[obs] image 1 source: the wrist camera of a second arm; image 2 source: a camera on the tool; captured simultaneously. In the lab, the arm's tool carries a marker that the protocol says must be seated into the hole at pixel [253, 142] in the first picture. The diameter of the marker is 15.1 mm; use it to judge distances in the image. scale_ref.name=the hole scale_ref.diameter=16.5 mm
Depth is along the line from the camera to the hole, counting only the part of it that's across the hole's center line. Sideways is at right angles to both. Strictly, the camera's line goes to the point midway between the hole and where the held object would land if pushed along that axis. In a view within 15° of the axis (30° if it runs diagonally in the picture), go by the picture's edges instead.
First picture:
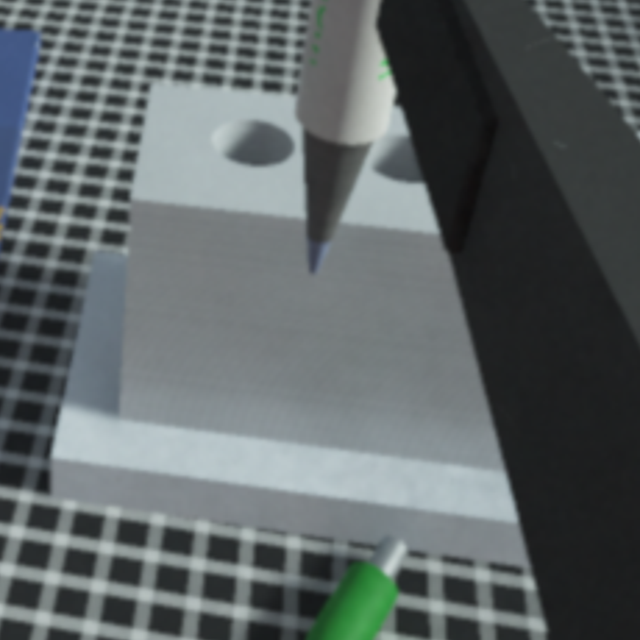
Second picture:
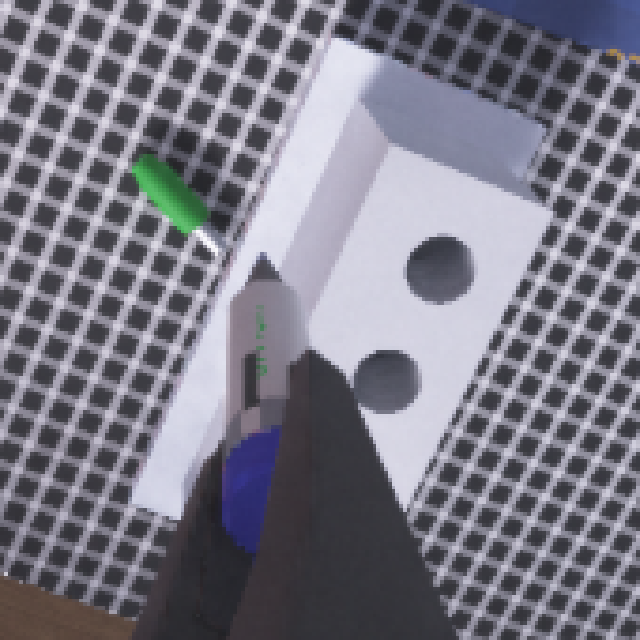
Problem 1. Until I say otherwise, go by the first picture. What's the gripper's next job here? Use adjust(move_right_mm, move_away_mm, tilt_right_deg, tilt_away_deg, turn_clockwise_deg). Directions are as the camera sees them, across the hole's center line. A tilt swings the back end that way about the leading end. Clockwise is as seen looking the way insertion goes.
adjust(-13.6, 38.5, -2, 0, 0)

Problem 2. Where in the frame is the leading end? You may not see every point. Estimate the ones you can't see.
(313,271)

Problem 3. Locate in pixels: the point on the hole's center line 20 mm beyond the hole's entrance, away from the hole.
(262,57)

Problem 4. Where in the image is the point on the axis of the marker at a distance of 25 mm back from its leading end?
(333,156)

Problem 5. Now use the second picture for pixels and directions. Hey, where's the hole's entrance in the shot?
(440,270)

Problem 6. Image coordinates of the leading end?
(262,255)

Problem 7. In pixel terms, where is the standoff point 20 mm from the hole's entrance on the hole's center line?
(461,303)

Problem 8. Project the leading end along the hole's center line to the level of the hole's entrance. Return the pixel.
(262,253)

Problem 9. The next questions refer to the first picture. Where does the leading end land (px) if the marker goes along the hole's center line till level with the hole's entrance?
(312,276)
